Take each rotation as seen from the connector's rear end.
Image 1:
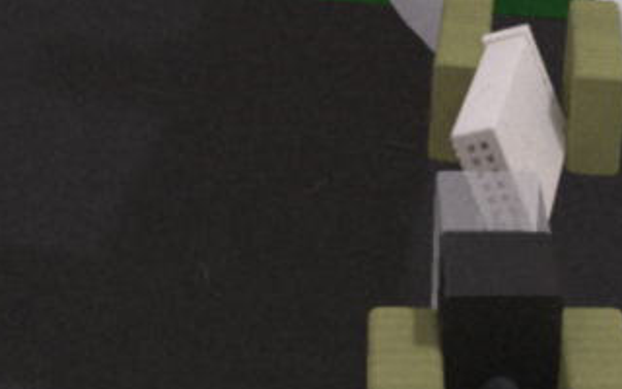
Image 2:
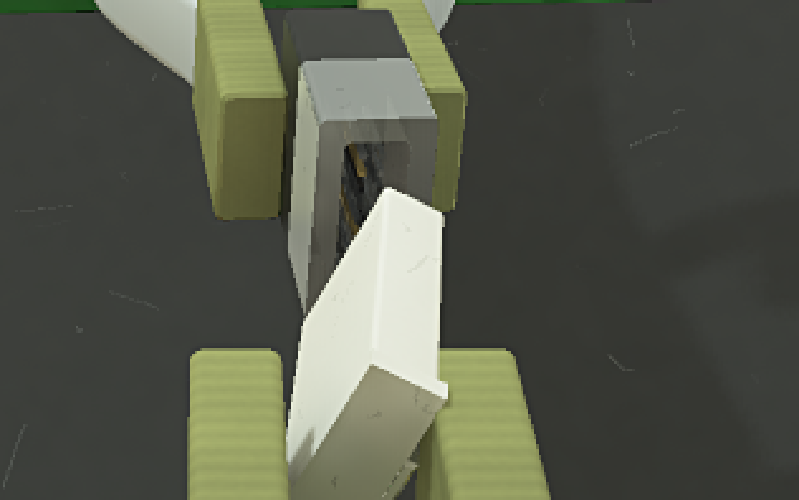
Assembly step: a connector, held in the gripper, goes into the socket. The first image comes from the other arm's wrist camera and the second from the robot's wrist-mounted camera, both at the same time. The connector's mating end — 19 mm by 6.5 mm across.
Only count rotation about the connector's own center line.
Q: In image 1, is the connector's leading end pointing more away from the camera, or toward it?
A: Toward
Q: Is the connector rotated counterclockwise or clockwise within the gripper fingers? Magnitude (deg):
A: 24 degrees clockwise
